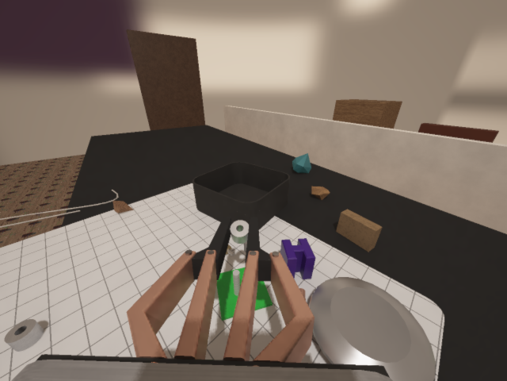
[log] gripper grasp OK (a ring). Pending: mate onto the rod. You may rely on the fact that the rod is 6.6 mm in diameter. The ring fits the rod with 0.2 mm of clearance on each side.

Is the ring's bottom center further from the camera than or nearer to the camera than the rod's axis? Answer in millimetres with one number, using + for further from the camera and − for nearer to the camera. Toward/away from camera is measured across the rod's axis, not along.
19.2
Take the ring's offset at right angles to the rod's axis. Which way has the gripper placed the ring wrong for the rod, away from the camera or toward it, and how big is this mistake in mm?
Away from the camera, 19.2 mm.
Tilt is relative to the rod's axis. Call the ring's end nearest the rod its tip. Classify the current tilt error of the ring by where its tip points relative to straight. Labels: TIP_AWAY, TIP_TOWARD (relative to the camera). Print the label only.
TIP_AWAY
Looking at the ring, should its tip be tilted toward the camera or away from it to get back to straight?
toward
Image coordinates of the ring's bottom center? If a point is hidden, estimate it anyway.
[240, 235]
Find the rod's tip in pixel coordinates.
[236, 272]
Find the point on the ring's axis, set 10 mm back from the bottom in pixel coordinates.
[240, 230]
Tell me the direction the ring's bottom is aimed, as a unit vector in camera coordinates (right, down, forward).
[0.00, 0.67, 0.75]
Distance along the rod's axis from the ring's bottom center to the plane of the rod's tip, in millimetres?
29.5 mm
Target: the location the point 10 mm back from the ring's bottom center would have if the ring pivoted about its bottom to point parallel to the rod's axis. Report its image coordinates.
[240, 227]
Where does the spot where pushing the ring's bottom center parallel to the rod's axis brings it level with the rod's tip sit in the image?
[241, 256]
